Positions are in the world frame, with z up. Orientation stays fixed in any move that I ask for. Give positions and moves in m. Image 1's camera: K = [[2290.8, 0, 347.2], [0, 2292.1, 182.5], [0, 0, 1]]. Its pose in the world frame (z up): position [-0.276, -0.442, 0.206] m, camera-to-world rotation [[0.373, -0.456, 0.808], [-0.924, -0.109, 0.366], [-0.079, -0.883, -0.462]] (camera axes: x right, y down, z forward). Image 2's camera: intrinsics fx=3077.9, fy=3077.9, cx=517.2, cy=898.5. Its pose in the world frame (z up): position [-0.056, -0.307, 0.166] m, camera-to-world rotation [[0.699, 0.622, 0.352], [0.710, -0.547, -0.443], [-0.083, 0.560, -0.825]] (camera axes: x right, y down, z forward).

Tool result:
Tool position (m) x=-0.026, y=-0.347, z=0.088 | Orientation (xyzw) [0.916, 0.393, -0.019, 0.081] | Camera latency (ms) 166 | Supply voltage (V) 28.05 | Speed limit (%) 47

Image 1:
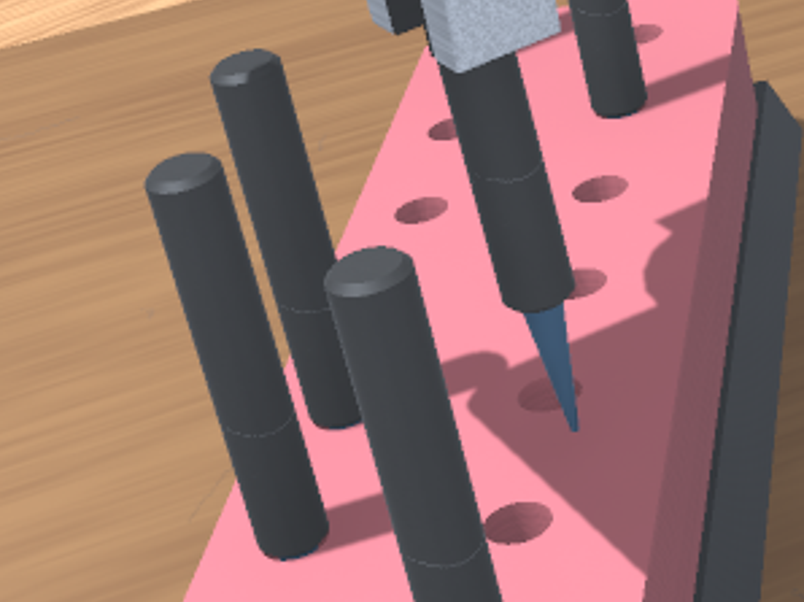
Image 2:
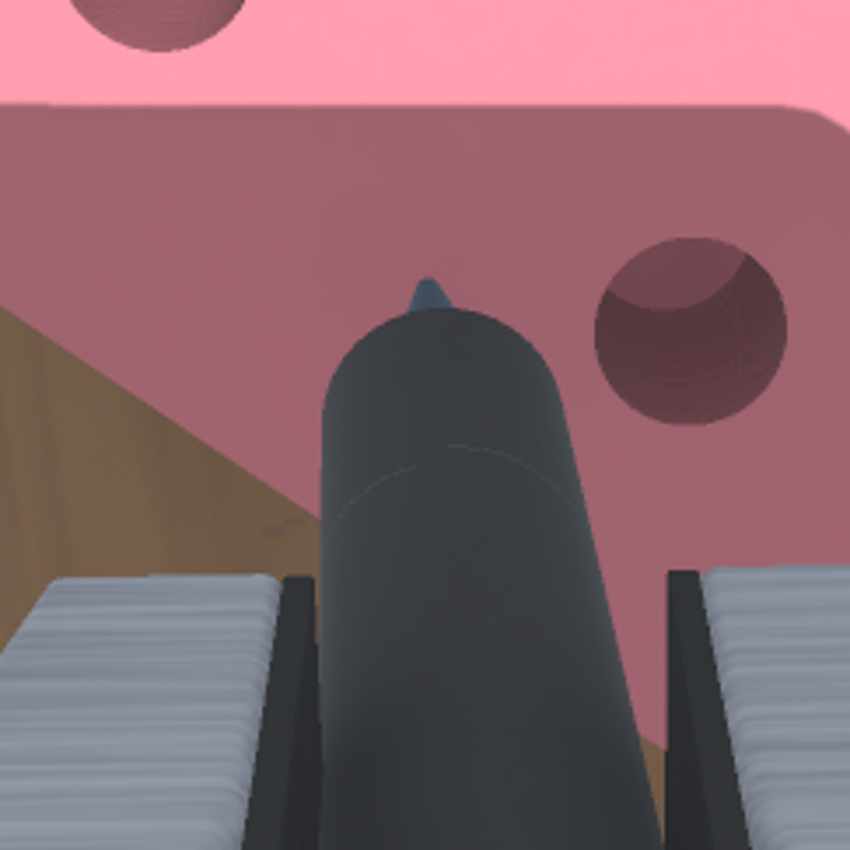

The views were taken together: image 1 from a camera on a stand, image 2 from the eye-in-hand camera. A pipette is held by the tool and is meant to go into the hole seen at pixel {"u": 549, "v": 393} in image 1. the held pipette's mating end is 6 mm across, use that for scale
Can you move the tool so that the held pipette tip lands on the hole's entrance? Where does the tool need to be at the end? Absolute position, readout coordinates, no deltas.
x=-0.015, y=-0.340, z=0.086
